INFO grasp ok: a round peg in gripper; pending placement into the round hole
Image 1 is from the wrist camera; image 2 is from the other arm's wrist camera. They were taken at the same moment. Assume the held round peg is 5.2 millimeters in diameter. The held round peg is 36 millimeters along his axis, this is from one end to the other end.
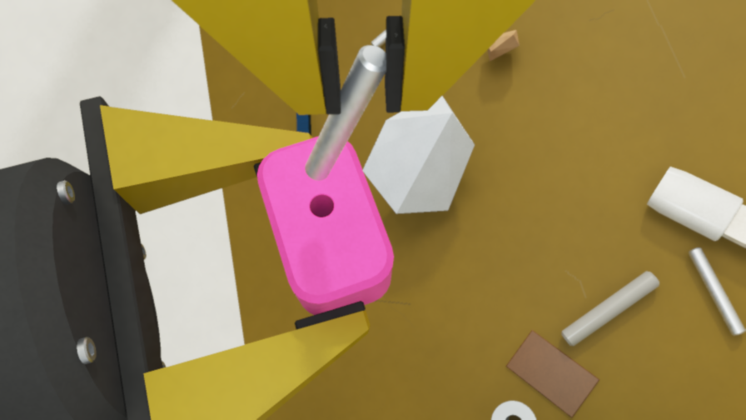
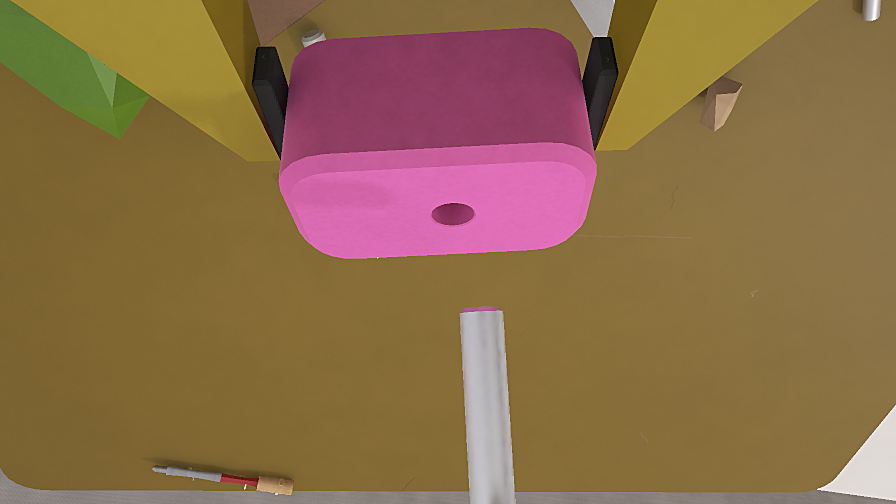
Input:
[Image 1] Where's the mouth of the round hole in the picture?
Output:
[321, 205]
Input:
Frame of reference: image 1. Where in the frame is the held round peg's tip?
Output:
[316, 170]
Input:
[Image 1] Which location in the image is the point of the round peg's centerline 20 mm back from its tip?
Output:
[344, 115]
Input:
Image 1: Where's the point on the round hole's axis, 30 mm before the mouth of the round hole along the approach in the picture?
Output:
[307, 147]
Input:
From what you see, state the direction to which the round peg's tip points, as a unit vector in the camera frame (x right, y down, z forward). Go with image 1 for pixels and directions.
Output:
[-0.34, 0.45, 0.83]
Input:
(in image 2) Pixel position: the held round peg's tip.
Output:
[481, 307]
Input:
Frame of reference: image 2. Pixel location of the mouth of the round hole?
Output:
[453, 215]
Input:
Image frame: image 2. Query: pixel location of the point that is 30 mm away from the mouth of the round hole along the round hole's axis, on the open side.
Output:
[463, 453]
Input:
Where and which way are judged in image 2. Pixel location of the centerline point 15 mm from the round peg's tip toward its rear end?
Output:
[488, 435]
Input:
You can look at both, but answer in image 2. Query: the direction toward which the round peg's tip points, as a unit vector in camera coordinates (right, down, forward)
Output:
[-0.05, -0.99, 0.15]
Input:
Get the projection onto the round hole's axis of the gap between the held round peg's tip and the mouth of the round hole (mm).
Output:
12.7
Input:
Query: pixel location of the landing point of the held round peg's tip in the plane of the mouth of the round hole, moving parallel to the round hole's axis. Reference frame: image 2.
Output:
[475, 217]
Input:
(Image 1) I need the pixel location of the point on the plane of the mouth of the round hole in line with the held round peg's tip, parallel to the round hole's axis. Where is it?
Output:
[321, 193]
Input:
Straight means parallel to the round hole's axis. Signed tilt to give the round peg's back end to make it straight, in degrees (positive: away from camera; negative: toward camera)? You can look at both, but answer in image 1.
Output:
-2°
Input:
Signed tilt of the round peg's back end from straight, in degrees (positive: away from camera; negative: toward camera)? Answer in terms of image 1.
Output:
+2°
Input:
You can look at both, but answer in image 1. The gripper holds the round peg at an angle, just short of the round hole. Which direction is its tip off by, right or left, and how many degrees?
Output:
Left, 21 degrees
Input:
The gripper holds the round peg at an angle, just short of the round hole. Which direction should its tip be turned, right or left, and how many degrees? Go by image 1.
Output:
Right, 21 degrees
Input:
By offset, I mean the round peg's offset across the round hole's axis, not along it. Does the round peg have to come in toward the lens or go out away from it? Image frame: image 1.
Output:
in
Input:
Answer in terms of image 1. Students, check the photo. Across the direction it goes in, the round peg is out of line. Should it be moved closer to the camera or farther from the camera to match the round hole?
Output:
Closer
